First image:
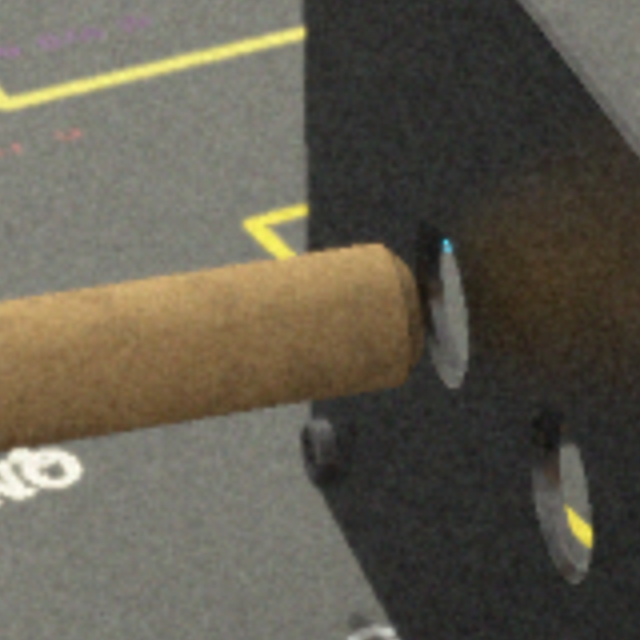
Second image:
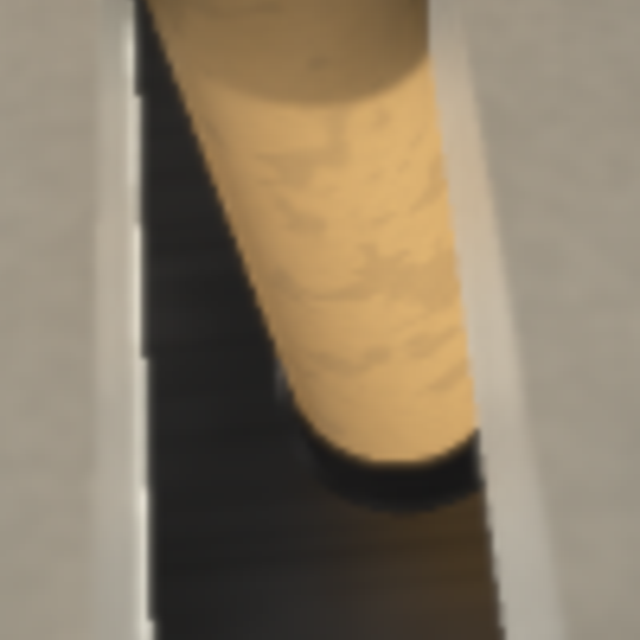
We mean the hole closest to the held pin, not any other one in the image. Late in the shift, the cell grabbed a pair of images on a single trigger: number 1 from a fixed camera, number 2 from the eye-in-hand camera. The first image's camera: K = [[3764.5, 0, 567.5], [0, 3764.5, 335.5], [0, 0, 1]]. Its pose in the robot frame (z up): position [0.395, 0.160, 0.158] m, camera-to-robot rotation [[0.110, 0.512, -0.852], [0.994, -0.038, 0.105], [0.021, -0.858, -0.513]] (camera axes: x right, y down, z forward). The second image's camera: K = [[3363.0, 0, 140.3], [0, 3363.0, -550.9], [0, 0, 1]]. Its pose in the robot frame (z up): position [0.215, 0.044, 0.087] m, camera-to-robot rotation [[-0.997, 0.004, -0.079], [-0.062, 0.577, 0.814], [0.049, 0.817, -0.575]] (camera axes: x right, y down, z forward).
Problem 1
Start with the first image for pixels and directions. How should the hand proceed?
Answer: It's lined up and straight, so push it straight in.
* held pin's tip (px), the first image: (408, 311)
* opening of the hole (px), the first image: (440, 304)
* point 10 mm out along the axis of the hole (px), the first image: (285, 329)
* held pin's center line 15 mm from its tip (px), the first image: (172, 349)
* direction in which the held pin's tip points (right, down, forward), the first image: [0.94, -0.16, 0.29]
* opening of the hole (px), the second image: (404, 383)
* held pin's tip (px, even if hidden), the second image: (400, 361)
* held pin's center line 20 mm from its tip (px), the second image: (343, 166)
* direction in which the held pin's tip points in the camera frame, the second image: [0.16, 0.57, 0.81]
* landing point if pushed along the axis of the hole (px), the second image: (405, 379)
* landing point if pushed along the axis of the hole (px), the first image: (440, 306)
